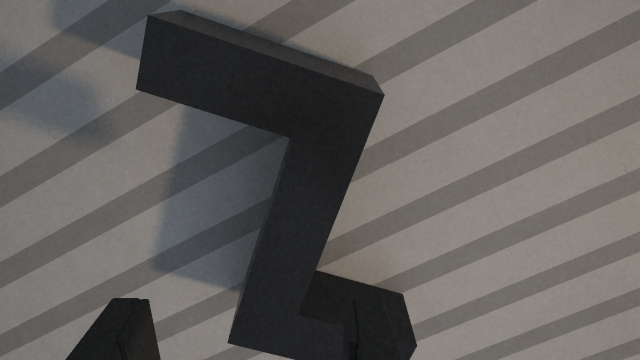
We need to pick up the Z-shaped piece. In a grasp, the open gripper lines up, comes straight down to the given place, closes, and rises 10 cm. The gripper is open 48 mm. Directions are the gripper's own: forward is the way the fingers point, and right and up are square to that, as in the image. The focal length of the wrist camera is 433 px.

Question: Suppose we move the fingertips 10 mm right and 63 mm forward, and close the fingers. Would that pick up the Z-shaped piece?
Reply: Yes

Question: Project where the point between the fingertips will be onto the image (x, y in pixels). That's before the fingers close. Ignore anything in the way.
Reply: (298, 216)

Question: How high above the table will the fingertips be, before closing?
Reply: 18 mm

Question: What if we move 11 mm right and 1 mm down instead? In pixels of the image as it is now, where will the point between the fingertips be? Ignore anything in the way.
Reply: (294, 336)

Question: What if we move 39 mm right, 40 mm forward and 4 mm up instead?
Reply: (381, 236)
